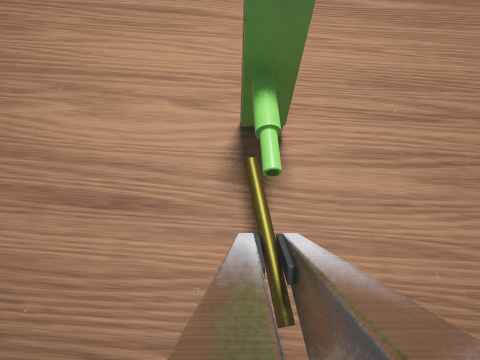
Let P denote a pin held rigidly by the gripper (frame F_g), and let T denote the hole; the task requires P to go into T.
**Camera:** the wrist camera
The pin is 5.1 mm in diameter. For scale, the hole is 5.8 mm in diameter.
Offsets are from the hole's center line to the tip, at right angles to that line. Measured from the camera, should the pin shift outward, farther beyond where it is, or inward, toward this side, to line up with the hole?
Outward
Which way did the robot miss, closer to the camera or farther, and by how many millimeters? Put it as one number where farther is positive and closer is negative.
-15.3 mm
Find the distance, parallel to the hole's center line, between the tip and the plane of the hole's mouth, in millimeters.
2.7 mm
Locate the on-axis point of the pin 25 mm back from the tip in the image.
(264, 222)
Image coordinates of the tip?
(250, 161)
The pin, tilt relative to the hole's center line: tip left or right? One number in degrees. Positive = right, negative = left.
-7
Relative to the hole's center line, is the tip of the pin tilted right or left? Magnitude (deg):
7° left
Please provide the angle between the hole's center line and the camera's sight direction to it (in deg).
60
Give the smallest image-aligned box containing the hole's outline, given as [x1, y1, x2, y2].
[265, 169, 279, 176]
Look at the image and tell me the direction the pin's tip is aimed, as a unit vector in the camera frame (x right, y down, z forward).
[-0.16, -0.85, 0.50]
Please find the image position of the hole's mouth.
(272, 173)
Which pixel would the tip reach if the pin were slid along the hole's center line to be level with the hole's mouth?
(250, 155)
